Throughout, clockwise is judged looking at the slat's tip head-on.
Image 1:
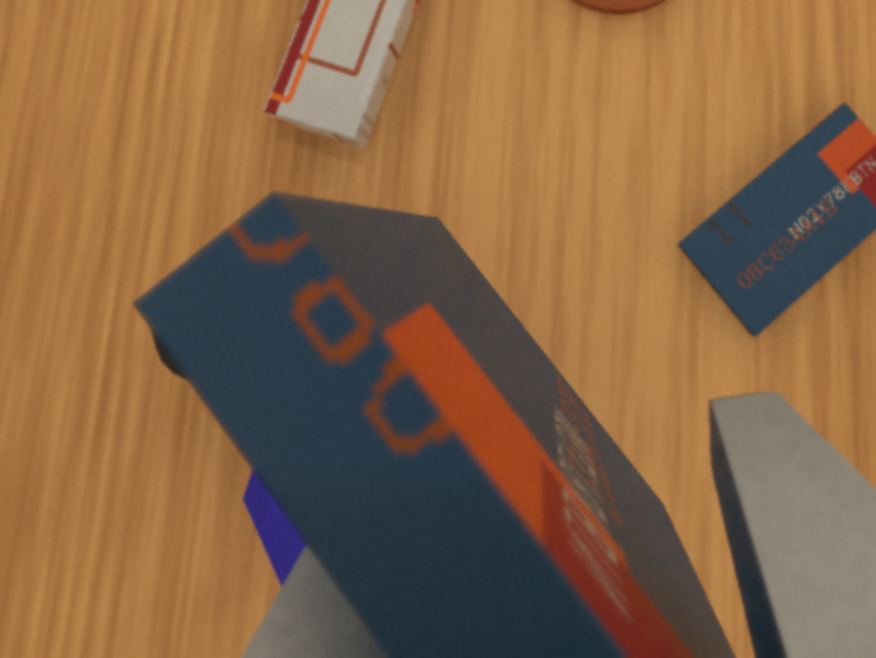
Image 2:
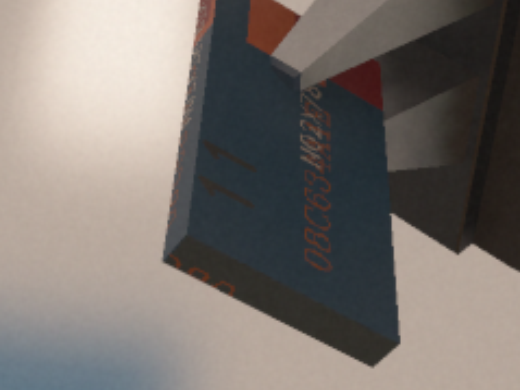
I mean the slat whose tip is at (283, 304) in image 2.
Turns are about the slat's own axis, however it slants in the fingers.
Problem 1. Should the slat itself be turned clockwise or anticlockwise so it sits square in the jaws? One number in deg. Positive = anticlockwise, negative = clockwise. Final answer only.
32
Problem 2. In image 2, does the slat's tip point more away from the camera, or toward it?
Toward
